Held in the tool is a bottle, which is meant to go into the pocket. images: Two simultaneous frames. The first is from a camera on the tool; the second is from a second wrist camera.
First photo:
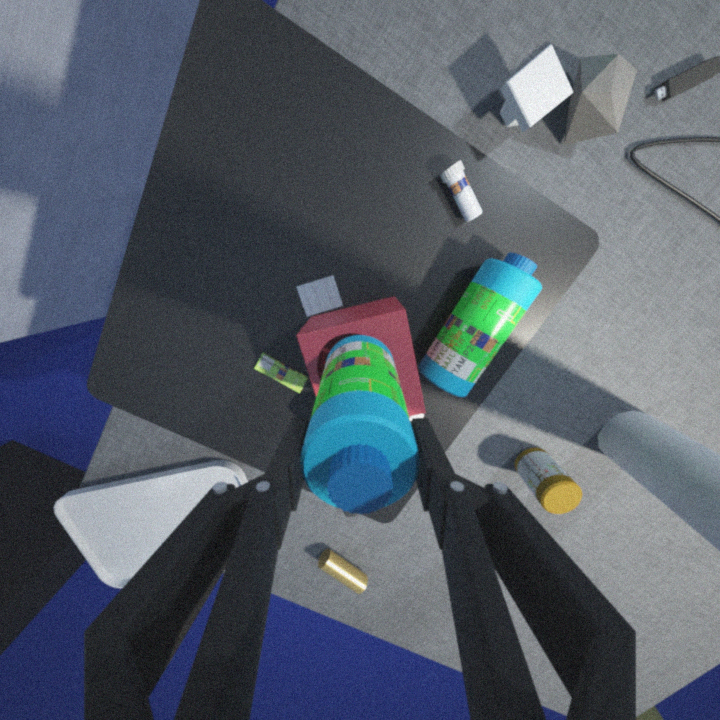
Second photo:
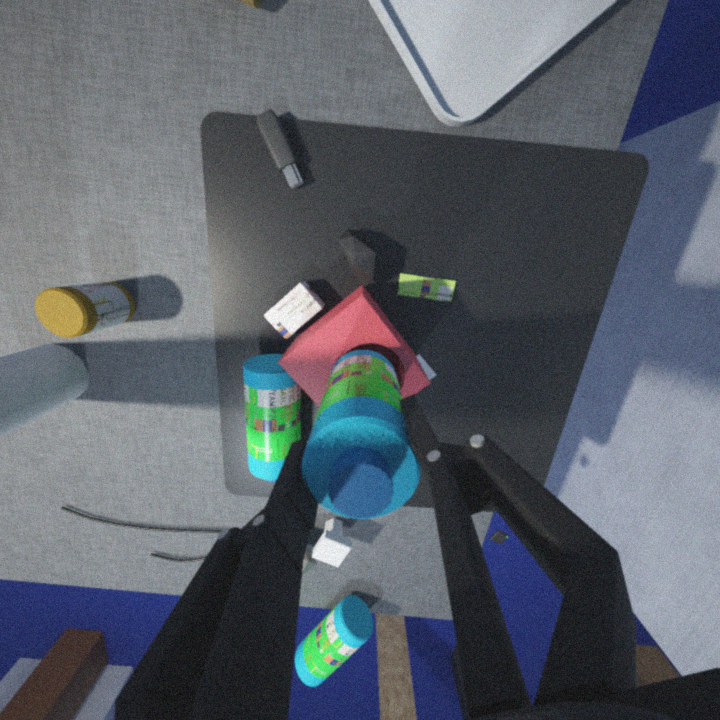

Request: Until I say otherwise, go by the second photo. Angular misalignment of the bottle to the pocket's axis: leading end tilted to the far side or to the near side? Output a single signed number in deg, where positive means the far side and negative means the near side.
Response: 3
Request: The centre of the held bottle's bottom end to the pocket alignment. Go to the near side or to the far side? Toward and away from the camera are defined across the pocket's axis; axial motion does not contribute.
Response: Near side
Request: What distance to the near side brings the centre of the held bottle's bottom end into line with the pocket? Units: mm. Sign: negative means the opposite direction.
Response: 3
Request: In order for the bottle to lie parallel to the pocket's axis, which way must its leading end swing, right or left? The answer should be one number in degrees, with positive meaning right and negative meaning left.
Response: -1
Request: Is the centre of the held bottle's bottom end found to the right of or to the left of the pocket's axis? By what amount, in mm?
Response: Left, 6 mm
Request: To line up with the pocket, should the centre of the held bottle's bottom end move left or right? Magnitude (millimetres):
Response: Right, 6 mm
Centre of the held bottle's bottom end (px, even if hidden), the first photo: (360, 366)
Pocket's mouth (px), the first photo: (351, 367)
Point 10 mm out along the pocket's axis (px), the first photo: (351, 371)
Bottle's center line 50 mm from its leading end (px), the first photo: (360, 396)
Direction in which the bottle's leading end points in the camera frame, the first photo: [0.00, -0.36, 0.93]
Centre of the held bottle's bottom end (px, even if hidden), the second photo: (363, 381)
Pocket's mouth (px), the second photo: (370, 376)
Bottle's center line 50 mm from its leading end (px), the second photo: (362, 407)
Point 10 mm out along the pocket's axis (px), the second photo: (370, 381)
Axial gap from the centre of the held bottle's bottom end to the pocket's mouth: 1 mm
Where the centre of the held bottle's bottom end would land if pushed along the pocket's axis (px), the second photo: (363, 380)
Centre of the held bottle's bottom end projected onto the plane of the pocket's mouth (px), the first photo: (360, 366)
